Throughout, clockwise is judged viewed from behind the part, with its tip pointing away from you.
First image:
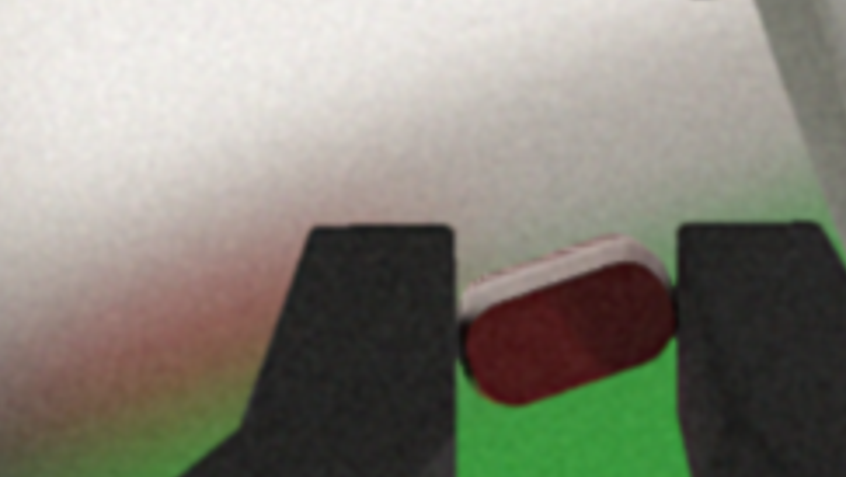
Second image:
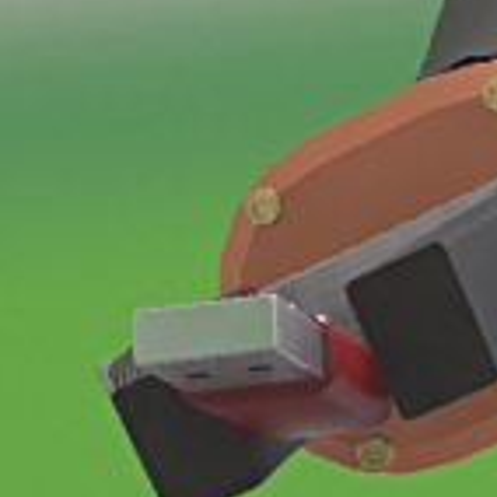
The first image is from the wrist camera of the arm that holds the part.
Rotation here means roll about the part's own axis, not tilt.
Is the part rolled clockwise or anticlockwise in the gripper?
anticlockwise
